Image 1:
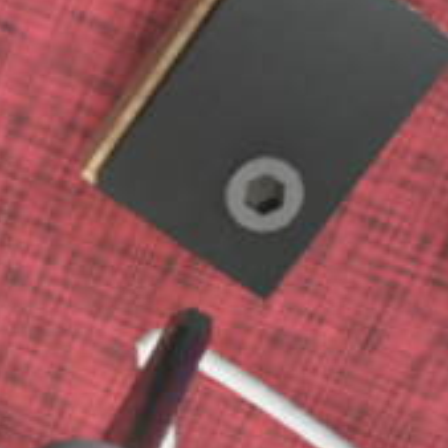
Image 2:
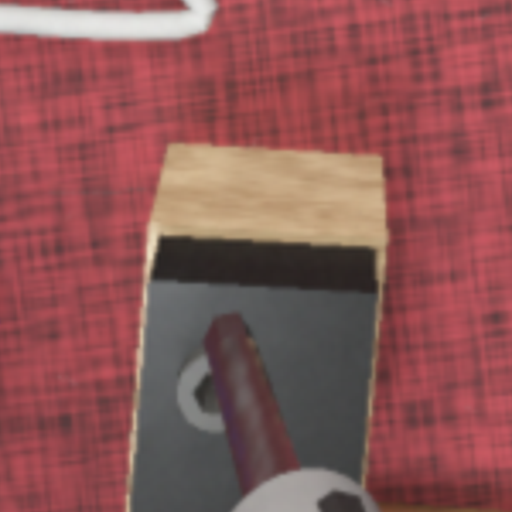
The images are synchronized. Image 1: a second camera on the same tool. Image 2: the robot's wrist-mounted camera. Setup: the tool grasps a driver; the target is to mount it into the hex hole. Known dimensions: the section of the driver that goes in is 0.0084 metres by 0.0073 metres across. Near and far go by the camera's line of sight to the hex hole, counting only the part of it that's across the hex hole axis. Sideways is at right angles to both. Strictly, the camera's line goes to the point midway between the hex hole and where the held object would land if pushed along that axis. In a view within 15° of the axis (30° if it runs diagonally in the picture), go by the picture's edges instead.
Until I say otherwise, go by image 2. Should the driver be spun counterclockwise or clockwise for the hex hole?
Clockwise

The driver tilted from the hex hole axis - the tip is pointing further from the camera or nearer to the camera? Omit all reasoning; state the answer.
Further

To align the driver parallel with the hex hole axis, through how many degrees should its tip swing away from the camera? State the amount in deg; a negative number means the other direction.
-13

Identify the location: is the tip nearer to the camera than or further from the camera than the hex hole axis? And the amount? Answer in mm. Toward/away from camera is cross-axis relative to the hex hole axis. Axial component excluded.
Nearer, 26 mm

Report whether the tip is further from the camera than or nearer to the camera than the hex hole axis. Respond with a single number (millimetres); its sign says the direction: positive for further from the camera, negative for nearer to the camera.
-26

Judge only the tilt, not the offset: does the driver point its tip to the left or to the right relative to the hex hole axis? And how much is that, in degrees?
Left, 11°

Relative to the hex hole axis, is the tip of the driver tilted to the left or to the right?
Left
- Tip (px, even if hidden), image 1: (192, 325)
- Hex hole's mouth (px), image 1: (264, 194)
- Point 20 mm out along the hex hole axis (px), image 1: (282, 219)
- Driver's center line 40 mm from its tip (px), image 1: (139, 427)
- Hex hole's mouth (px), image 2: (216, 393)
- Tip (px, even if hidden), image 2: (227, 335)
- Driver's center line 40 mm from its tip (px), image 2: (265, 462)
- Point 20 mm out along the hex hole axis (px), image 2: (206, 476)
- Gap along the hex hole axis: 21 mm
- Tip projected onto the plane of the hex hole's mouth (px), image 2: (236, 261)
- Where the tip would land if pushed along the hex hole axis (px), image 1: (183, 290)
